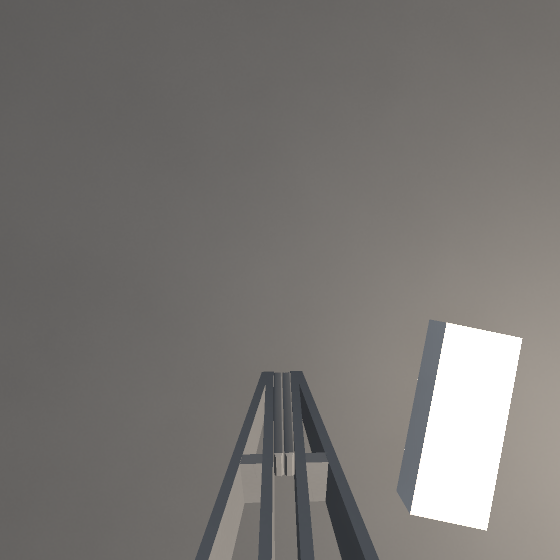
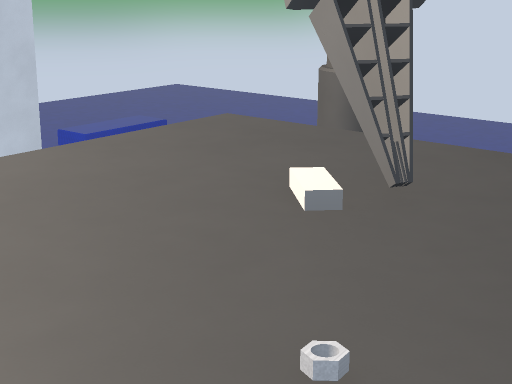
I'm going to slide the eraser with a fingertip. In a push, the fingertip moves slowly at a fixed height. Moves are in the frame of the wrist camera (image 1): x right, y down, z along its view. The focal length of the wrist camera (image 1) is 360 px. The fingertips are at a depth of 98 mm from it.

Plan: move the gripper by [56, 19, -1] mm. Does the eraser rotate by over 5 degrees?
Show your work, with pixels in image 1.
The push goes from [282, 381] to [488, 451].
In image 1, it goes mostly right.
The center of mass is at [456, 418].
The push's line passes below the center of mass.
Pushing right, below the center of mass, turns it counterclockwise.
Answer: Yes
